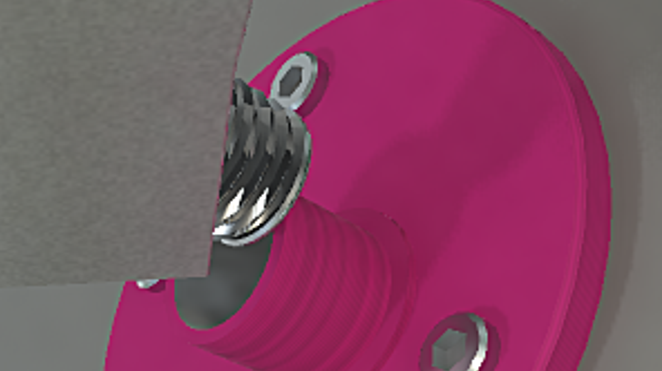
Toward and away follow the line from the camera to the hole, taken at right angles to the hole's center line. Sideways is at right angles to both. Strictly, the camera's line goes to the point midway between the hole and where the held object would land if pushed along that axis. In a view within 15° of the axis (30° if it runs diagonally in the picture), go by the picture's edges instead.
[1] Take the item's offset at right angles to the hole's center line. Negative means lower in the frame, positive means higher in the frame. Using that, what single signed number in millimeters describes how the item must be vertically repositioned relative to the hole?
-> -7.2 mm
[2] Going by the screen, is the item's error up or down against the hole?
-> The error is up on the screen.
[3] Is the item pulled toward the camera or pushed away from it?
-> pulled
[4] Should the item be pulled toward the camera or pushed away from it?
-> pushed
